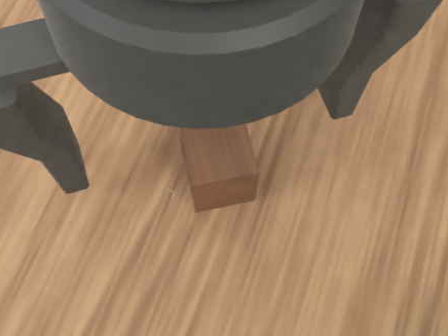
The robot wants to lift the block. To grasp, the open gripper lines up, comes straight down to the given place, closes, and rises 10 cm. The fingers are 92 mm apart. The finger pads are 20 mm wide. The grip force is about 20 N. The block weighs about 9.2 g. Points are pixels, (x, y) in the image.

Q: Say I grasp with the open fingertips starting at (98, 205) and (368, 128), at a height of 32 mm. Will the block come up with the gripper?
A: No
